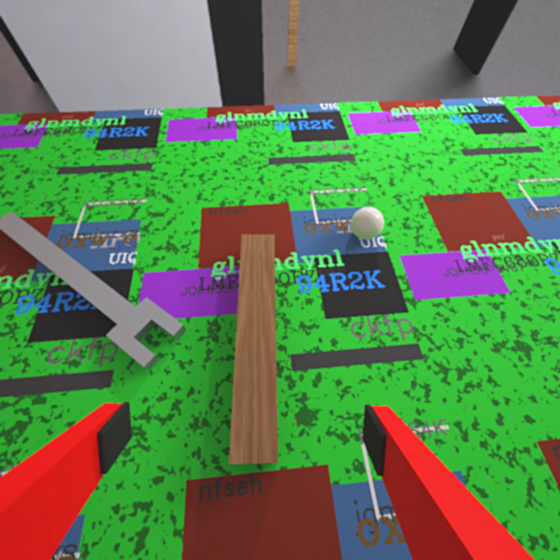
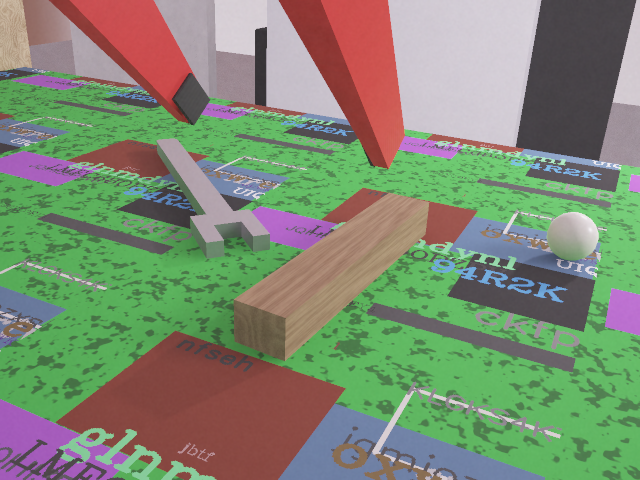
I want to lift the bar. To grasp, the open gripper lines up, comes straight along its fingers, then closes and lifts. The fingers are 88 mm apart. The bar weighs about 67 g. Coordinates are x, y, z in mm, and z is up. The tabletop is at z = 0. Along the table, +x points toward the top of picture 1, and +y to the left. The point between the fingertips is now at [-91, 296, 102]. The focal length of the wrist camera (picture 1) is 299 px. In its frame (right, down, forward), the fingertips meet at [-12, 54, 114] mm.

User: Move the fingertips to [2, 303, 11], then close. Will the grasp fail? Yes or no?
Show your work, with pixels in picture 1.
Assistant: Open fingertips: [199, 304] and [309, 306]
Their height above the table: 11 mm
Way in: clear.
The fingers overlap it by 22 mm from their tips.
Width at the pads: 28 mm
Once gripped, the pads press on it head-on.
Weight: about 67 g
Center of mass: [257, 331]
The pads can hold that.
Answer: No

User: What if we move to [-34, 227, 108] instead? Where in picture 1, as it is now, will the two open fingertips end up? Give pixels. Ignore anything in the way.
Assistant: [308, 283] and [496, 285]

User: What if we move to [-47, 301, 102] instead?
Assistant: [145, 313] and [339, 316]

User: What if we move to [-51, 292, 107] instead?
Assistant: [159, 316] and [361, 319]

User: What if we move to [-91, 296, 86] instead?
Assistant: [147, 424] and [353, 425]

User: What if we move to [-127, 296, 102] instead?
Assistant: [102, 543] and [379, 545]

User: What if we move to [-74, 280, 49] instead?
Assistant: [207, 398] and [363, 399]

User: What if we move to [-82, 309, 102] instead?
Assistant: [103, 394] and [326, 396]
